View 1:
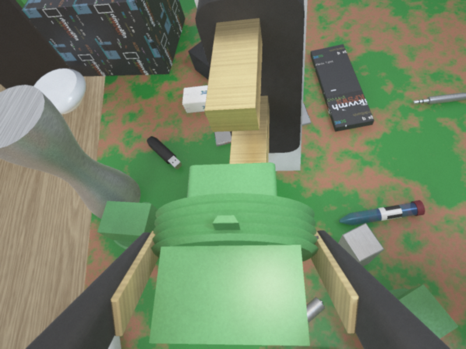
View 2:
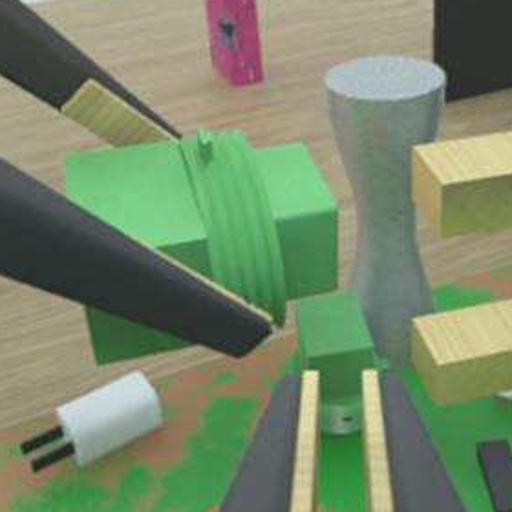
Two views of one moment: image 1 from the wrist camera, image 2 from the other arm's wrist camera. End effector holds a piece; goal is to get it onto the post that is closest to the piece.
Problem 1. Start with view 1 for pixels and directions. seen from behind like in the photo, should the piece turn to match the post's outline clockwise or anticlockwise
anticlockwise

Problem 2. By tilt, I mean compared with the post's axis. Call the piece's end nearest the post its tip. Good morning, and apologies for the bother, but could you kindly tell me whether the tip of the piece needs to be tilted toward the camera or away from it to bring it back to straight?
Toward

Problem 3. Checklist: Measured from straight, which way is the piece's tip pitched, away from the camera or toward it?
The tip is pitched 2° away from the camera.

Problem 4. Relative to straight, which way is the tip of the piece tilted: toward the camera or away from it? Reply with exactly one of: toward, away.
away

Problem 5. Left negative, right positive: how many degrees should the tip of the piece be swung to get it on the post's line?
3°

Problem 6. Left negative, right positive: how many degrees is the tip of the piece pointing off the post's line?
-3°

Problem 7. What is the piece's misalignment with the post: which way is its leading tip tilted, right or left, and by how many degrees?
Left, 3 degrees

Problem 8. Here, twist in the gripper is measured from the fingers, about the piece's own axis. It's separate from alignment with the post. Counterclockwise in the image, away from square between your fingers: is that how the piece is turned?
Yes

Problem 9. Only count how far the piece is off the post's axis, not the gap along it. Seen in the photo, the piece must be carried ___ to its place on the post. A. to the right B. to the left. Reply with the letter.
B
